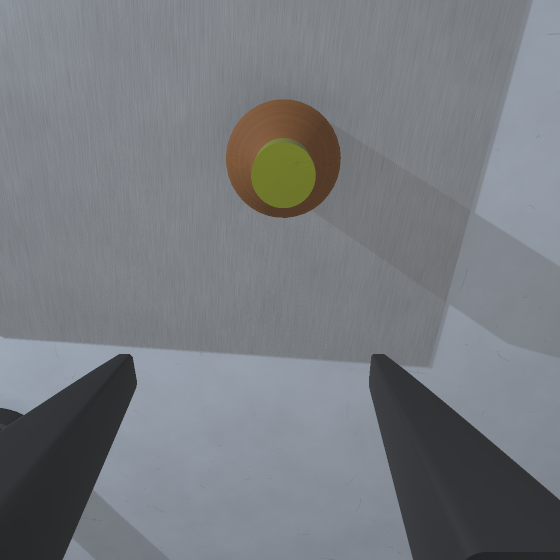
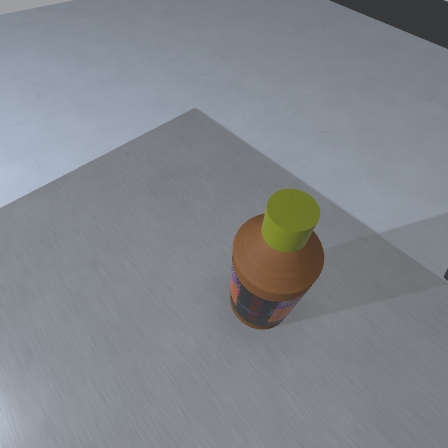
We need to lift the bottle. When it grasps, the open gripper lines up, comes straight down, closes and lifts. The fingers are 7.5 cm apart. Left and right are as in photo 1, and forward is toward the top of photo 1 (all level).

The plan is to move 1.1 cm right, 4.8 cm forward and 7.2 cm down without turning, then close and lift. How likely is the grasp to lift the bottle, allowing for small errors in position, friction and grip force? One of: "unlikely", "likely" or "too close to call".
too close to call

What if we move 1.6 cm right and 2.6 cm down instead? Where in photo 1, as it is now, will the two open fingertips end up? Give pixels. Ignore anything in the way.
(199, 328) and (398, 327)

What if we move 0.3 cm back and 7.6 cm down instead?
(186, 281) and (339, 281)
